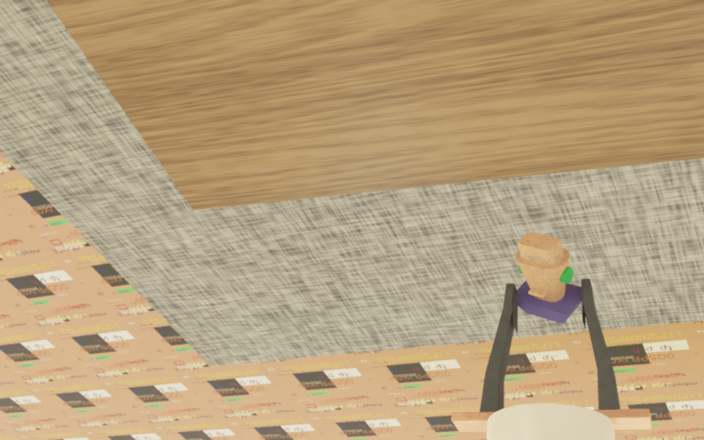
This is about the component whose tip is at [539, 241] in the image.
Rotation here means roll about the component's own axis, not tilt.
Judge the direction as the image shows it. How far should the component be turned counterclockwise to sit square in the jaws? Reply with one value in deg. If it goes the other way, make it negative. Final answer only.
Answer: 27
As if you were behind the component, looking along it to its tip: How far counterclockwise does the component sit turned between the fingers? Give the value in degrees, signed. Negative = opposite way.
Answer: 27
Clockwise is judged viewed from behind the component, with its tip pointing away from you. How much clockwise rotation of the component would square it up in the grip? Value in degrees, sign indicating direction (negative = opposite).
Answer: 27
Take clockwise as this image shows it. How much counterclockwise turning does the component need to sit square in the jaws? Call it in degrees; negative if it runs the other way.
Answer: 27
